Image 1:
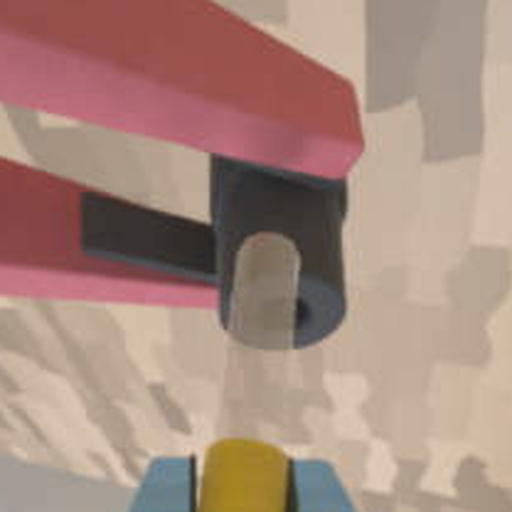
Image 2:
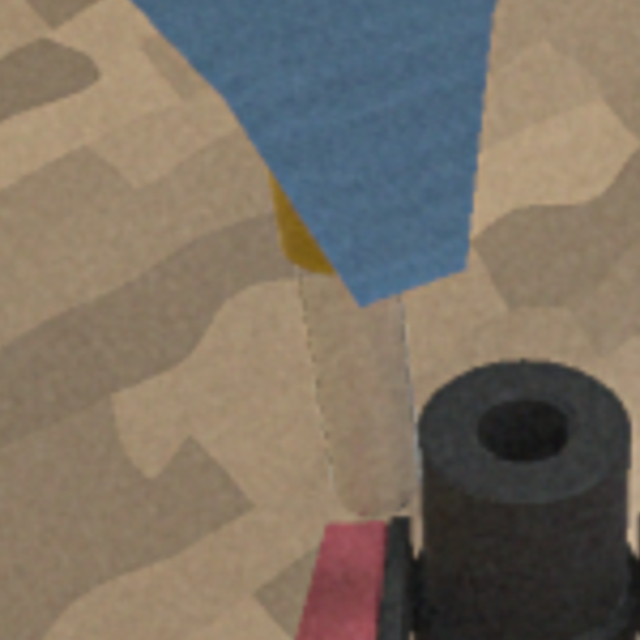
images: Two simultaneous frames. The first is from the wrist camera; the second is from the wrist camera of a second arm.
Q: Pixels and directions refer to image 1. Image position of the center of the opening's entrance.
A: (282, 317)
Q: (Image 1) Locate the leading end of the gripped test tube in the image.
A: (269, 254)
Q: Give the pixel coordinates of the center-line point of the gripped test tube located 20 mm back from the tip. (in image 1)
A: (255, 382)
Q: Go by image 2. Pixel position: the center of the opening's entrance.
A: (523, 424)
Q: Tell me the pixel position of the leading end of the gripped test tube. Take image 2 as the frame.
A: (376, 484)
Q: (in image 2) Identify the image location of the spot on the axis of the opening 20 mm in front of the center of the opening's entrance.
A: (521, 251)
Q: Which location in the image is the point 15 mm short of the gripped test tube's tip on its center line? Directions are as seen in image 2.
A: (361, 368)
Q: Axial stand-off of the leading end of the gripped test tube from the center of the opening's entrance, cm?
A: 0.12 cm
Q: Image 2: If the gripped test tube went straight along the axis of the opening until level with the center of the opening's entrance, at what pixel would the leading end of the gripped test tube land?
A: (377, 493)
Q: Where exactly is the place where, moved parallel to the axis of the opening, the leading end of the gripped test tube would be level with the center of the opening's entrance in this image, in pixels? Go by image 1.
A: (268, 247)
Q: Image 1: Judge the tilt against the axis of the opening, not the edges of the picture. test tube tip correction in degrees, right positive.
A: -6
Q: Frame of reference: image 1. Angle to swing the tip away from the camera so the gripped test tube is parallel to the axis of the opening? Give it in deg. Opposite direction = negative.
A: -4
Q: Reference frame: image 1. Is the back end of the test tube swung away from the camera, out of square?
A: No
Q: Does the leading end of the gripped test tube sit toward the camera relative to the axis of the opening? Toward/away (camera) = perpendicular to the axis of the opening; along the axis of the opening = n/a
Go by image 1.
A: Yes
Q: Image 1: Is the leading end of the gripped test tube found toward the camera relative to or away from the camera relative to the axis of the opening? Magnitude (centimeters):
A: 1.61 cm toward
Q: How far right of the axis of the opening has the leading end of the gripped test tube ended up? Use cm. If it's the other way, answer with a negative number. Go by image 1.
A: -0.16
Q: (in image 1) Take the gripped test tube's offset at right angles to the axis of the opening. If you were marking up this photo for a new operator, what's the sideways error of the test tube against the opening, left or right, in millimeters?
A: Left, 1.6 mm
